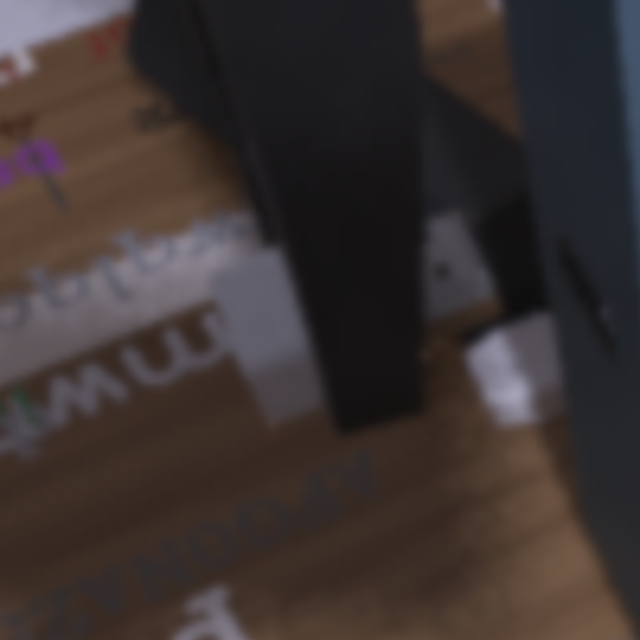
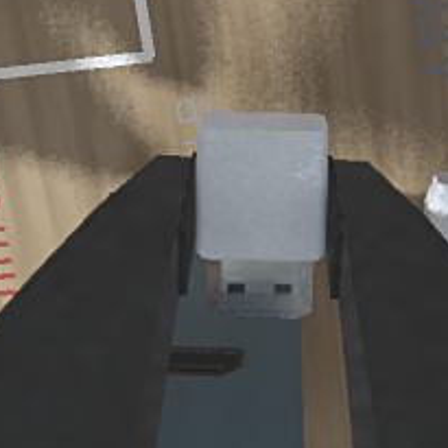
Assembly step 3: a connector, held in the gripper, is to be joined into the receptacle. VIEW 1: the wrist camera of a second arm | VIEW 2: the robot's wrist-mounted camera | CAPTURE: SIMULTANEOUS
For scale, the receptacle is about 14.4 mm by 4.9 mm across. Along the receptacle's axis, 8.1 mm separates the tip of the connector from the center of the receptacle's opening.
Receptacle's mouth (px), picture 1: (585, 293)
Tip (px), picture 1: (477, 255)
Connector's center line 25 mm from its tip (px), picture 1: (249, 345)
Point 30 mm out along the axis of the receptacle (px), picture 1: (298, 384)
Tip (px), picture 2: (259, 310)
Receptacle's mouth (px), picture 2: (183, 360)
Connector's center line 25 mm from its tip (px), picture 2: (262, 130)
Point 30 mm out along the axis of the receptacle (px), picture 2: (183, 155)
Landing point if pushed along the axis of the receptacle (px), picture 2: (257, 363)
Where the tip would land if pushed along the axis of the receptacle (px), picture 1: (551, 232)
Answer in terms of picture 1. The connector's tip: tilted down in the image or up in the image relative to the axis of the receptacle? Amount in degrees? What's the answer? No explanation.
Up, 4.1°
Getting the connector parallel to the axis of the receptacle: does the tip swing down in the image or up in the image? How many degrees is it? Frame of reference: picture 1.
Down, 4.1°
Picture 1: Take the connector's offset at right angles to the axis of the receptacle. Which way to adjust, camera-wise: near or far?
Near.
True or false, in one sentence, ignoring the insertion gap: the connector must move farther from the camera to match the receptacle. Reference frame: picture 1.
False, it must not move farther from the camera.
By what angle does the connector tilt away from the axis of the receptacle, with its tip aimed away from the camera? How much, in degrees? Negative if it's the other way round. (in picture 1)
-3.1
